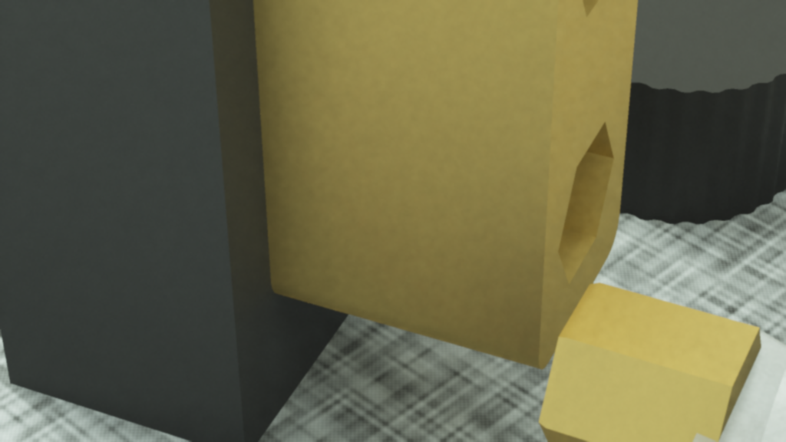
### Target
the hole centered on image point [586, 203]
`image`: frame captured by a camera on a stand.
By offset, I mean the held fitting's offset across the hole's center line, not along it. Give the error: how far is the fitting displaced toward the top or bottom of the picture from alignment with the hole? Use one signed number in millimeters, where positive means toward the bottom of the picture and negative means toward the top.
+24.1 mm
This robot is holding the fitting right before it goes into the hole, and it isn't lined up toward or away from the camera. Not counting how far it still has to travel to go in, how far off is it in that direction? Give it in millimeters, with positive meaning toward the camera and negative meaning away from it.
+25.3 mm
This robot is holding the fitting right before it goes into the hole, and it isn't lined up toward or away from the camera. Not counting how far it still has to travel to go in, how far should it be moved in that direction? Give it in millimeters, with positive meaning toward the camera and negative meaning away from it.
-25.3 mm
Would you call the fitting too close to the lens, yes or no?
Yes
